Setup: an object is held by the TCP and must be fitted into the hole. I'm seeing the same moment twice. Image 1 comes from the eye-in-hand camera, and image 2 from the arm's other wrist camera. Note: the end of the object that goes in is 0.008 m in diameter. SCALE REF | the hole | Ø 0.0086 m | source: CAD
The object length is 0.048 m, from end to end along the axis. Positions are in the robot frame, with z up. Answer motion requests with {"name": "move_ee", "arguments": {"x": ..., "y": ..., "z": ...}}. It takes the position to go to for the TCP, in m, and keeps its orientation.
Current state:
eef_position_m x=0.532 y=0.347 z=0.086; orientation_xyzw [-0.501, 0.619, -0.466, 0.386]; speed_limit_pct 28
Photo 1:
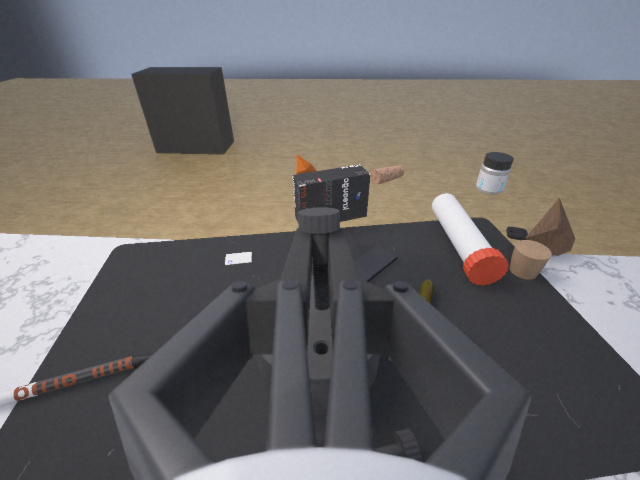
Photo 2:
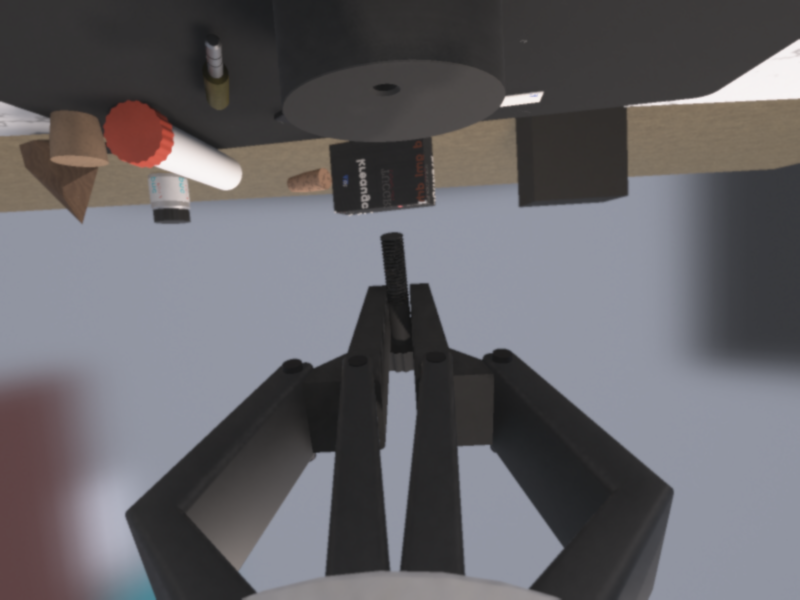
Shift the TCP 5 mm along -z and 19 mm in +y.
{"name": "move_ee", "arguments": {"x": 0.532, "y": 0.366, "z": 0.081}}
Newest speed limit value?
28%
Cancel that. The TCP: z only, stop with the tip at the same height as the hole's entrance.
{"name": "move_ee", "arguments": {"x": 0.532, "y": 0.347, "z": 0.034}}
